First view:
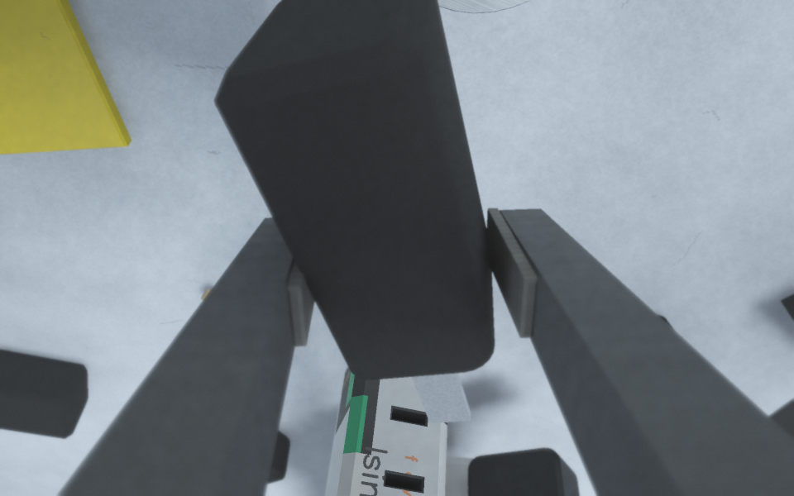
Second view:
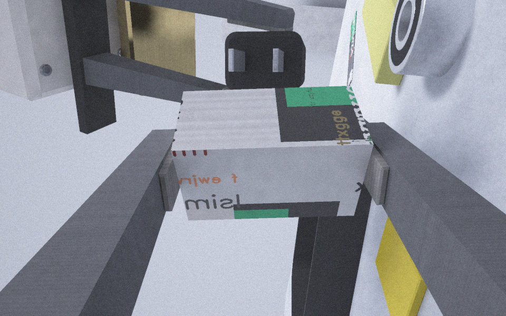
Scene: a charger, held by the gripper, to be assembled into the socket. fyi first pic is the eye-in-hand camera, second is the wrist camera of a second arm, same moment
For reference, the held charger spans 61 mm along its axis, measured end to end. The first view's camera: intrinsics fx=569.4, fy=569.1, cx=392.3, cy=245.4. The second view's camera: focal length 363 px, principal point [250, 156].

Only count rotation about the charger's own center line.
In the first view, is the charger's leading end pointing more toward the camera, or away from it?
away

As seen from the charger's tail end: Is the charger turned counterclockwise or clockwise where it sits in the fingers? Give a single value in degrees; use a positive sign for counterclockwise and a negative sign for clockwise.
-8
